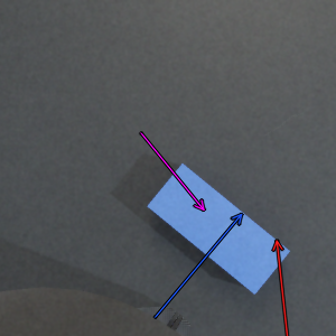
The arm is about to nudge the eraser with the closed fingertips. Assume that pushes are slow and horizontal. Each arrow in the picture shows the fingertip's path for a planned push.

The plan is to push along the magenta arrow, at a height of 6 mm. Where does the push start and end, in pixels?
From (141, 133) to (203, 209)

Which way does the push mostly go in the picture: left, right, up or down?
down

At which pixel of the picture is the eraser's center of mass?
(219, 228)

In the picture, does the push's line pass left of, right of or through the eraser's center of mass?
Through it

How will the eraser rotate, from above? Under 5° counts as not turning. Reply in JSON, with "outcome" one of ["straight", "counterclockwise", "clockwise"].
{"outcome": "straight"}
